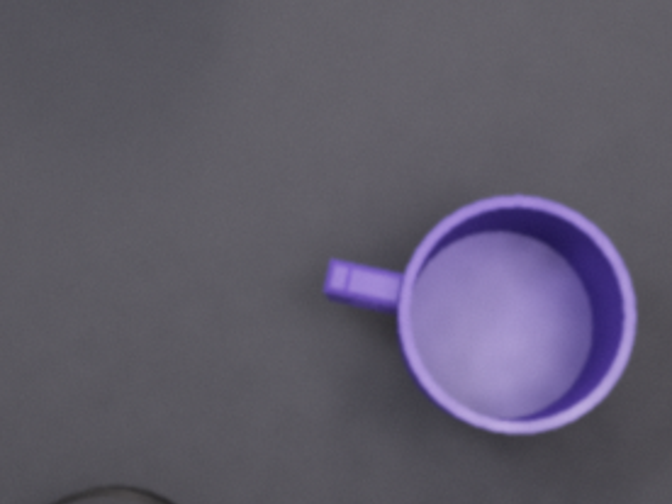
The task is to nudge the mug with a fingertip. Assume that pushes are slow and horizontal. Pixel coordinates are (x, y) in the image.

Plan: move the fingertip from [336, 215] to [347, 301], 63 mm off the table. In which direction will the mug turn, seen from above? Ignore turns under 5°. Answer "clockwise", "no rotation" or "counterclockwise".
counterclockwise
